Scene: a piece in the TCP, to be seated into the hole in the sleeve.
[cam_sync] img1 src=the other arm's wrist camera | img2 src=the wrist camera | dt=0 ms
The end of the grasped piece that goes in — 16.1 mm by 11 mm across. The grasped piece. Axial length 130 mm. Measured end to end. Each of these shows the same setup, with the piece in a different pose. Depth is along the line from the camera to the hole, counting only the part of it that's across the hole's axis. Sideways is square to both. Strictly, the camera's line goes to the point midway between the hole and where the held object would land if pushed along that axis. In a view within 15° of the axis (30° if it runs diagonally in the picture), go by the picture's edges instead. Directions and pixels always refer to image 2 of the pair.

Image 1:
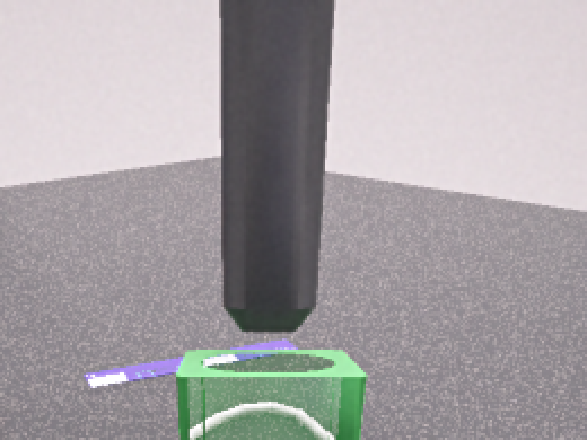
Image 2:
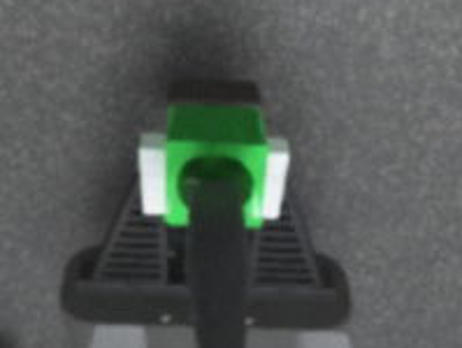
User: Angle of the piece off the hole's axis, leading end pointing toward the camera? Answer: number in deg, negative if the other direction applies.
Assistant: 0.0
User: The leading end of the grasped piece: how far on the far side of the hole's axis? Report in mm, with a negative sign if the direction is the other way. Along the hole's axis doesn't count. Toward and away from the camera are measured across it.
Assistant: 0
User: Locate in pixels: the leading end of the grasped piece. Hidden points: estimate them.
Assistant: (215, 193)
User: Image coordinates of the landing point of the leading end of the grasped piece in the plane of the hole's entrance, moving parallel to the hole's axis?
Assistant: (215, 186)

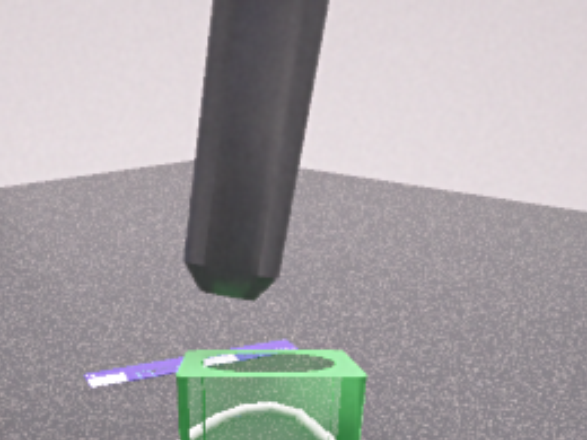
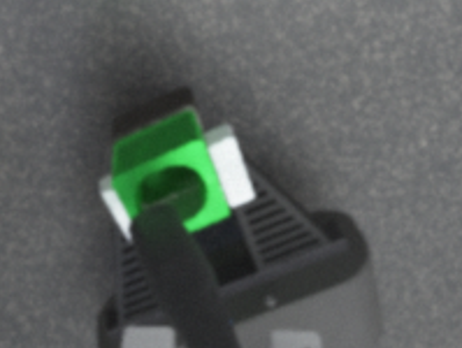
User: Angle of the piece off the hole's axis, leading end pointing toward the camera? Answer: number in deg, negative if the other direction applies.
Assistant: -3.3
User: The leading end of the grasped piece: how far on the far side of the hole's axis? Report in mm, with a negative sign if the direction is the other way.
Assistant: 3
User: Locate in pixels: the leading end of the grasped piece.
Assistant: (151, 221)
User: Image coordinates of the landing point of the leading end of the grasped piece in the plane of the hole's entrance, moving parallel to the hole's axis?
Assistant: (151, 207)

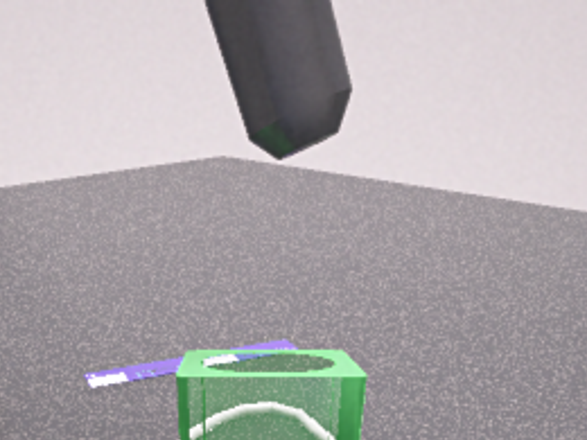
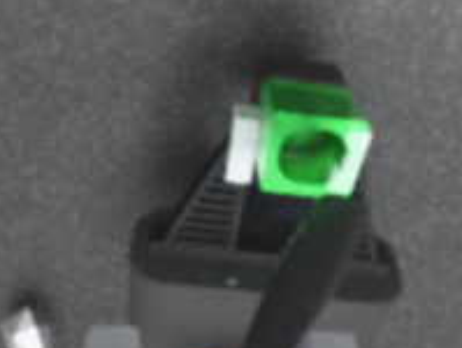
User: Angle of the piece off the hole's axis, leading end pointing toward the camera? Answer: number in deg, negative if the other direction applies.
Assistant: -12.2
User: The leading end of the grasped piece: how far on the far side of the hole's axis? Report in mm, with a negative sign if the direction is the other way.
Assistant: 4
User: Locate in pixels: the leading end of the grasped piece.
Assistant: (342, 207)
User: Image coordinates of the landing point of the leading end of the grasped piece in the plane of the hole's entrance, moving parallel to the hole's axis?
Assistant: (326, 164)

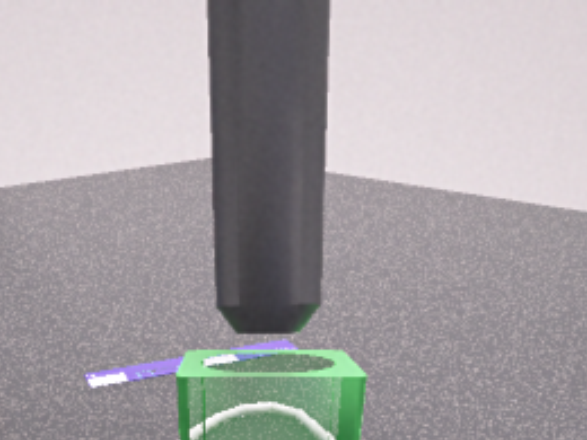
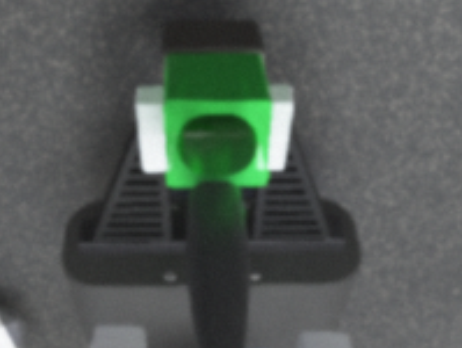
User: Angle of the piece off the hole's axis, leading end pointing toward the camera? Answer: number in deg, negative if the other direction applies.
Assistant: -6.8
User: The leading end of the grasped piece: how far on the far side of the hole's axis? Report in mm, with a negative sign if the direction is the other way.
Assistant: 11
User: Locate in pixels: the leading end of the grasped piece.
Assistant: (215, 193)
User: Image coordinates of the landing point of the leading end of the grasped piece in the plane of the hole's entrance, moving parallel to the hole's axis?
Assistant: (214, 182)

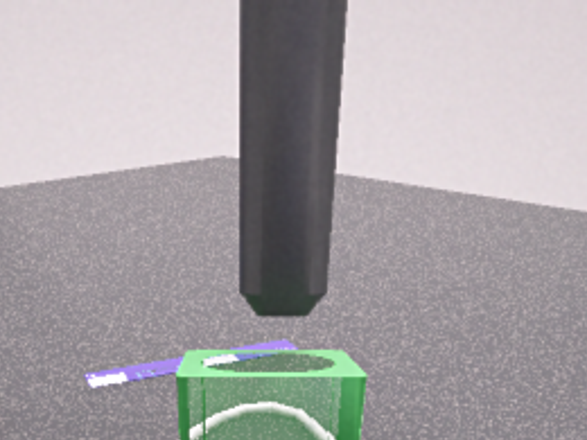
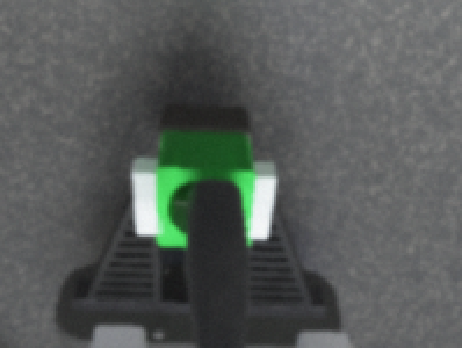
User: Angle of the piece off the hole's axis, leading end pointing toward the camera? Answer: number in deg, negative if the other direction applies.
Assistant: 1.4
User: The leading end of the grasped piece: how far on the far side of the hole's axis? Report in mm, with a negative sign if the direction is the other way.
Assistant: -9
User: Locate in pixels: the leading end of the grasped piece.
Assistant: (215, 192)
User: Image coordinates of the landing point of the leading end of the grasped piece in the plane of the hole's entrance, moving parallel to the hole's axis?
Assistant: (215, 183)

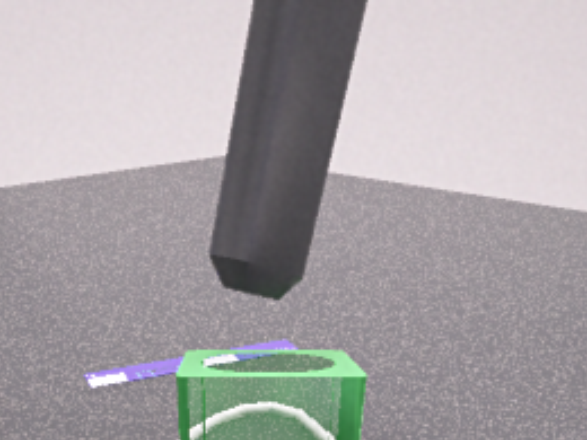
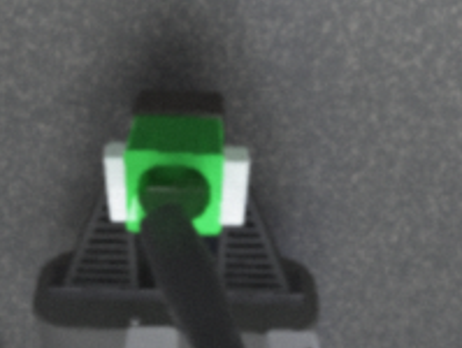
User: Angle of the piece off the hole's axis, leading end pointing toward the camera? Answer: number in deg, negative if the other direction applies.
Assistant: -7.0
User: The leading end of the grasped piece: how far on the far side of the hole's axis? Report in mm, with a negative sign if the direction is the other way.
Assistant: 4
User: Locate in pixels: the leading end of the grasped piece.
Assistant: (161, 220)
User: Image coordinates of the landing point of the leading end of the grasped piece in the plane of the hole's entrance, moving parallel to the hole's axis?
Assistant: (163, 204)
